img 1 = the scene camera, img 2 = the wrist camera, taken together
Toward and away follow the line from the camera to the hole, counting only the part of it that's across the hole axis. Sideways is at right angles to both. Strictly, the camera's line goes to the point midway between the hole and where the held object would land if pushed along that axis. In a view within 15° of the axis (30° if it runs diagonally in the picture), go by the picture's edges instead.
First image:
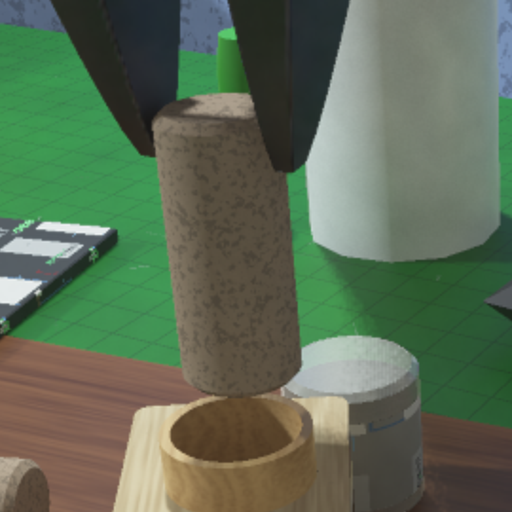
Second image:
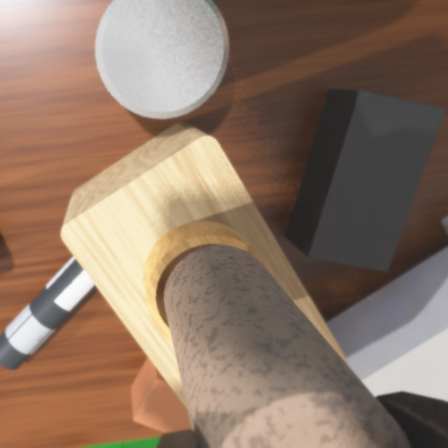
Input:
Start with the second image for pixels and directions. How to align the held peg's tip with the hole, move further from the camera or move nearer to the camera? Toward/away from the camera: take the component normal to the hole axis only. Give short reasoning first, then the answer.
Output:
The second image: tip at (216, 293), hole at (209, 294)
The first image: tip at (243, 375), hole at (236, 428)
Let g be the gap along the axis, d the offset away from the second image's camera, and s the offset to the right in the second image
s ≈ 1.9 mm
In the second image it looks 0.5 mm out along the axis: 0.48 g + 0.88 d - 0.01 s = 0.5
In the first image it looks 11.9 mm out along the axis: 0.87 g - 0.48 d - 0.1 s = 11.9
Solving: g = 10.9 mm, d = -5.4 mm
=> further
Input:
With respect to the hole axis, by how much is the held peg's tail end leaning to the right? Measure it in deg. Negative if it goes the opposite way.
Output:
0
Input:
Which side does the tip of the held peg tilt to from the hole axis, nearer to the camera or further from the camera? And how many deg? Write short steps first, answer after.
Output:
Tip at (216, 293)
50 mm back along its center line: (283, 427)
If it were straight, that would be at (289, 436)
The difference has a component of 10.3 px nearer to the camera
At about 5.33 px/mm, that's 10.3 / 5.33 = 1.9 mm
Its tail end leans asin(1.9 / 50) = 2° that way, so its tip points further from the camera
=> 2 degrees further
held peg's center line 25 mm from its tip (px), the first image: (233, 274)
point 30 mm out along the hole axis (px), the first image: (223, 310)
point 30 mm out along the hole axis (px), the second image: (237, 354)
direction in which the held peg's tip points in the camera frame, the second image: [-0.03, -0.23, 0.97]
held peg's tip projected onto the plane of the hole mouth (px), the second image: (207, 276)
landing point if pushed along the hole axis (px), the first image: (247, 416)
